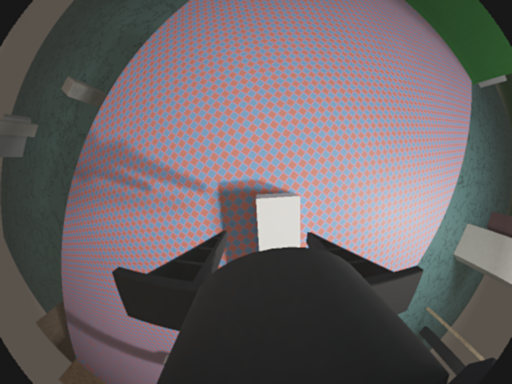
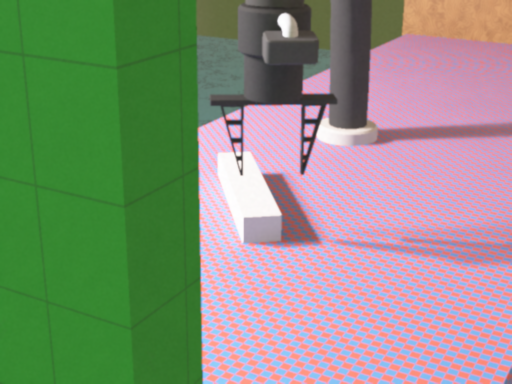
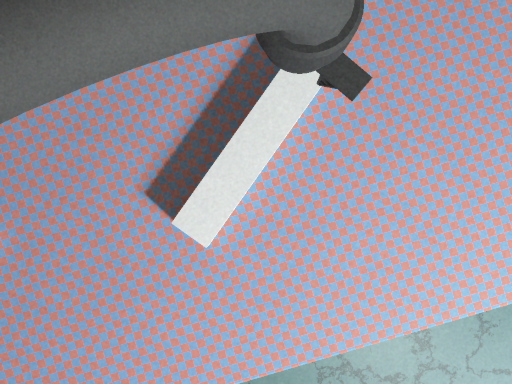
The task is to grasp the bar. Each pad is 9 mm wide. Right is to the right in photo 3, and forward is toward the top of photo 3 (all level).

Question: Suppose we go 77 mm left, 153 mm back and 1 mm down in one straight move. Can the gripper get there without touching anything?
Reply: Yes
